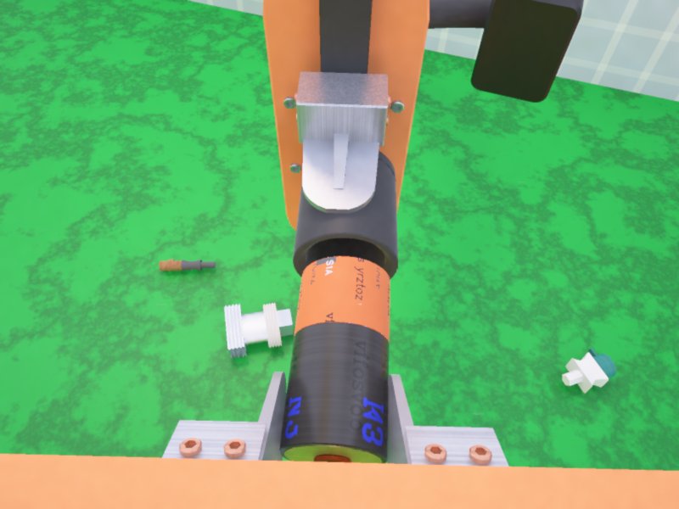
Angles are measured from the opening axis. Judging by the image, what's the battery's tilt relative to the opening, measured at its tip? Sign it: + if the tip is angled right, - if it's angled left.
2°

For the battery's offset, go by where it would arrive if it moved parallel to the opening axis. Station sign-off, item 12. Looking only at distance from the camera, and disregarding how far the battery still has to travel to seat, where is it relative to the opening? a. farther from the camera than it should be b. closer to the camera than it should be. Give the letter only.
b

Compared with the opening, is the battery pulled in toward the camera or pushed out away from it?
Pulled in

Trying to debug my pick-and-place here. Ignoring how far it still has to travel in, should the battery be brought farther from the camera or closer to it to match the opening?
Farther
